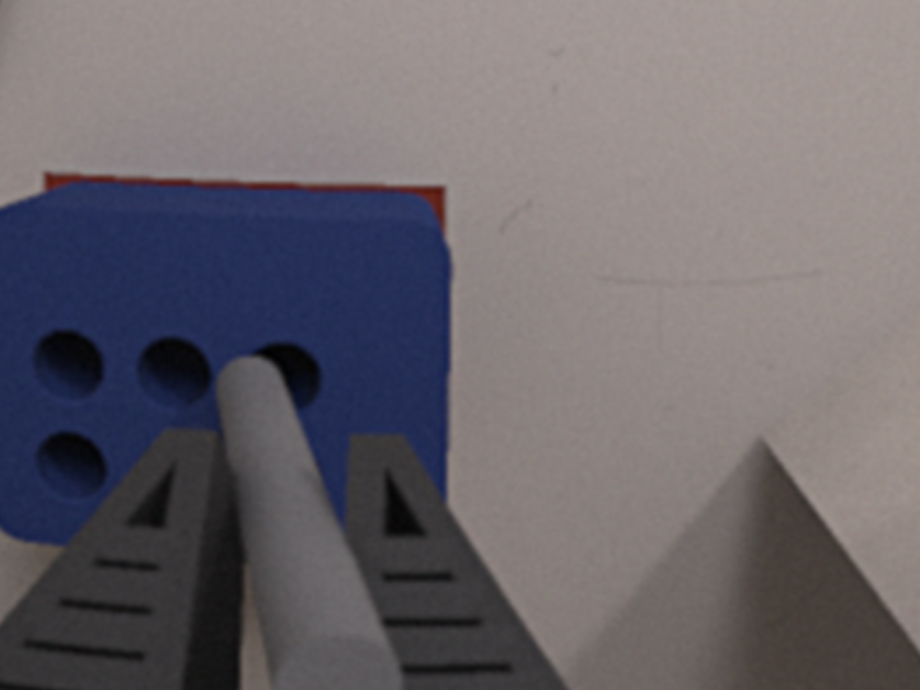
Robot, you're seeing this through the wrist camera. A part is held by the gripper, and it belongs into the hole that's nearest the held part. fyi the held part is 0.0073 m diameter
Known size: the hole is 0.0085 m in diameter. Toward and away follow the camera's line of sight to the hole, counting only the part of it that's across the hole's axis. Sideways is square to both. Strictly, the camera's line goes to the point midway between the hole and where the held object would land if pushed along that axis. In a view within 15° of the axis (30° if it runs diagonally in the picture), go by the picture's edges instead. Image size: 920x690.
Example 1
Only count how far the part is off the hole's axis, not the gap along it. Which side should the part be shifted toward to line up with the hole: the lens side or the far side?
the lens side

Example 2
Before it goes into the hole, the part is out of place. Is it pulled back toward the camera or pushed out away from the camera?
Pushed out

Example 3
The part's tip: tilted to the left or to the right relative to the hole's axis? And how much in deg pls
left, 10°

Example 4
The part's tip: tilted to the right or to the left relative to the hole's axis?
left
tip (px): [250, 388]
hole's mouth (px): [282, 379]
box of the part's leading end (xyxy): [216, 356, 283, 419]
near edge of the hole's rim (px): [295, 345]
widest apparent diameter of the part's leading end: 67 px
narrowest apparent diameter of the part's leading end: 63 px
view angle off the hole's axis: 16°
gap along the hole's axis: 2 mm
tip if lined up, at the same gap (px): [281, 384]
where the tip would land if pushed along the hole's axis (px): [252, 383]
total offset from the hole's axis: 3 mm
